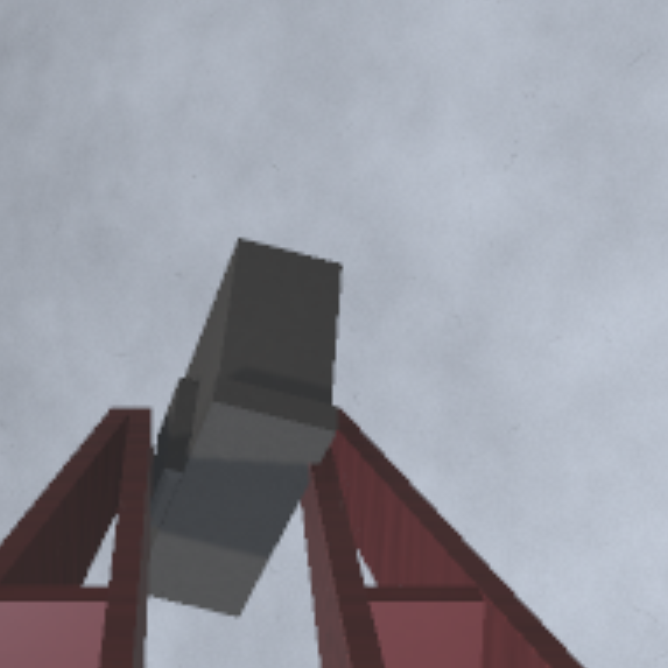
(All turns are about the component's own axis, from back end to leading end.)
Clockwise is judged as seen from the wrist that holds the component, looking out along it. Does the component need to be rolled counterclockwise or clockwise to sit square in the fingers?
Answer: counterclockwise
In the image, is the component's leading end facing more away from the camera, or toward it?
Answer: away
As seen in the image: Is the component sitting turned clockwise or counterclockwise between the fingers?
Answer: clockwise
